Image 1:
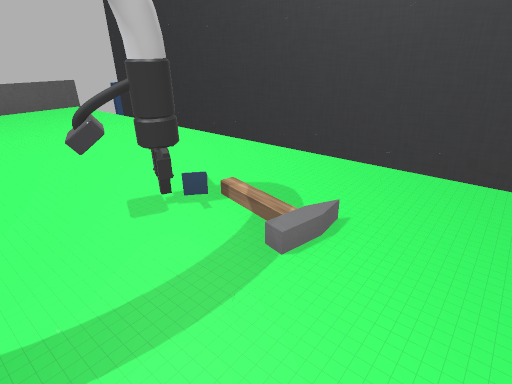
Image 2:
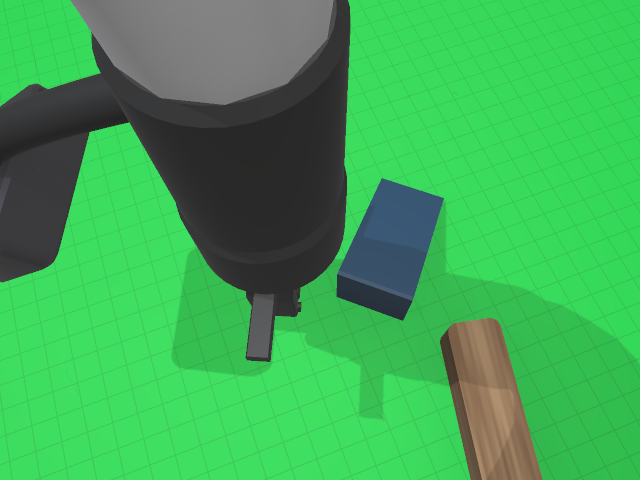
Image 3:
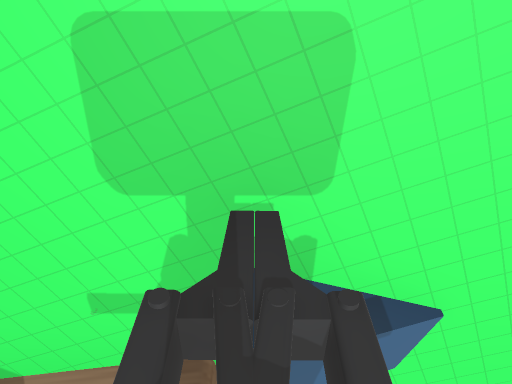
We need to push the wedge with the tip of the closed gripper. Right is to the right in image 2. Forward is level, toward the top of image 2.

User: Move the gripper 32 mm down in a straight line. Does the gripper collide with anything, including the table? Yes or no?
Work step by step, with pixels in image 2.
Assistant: Path of the gripper's tip: (285, 285) to (290, 303)
Height above the table: 11 mm to -21 mm
After 12 mm, a finger hits the table at (274, 291).
Answer: Yes
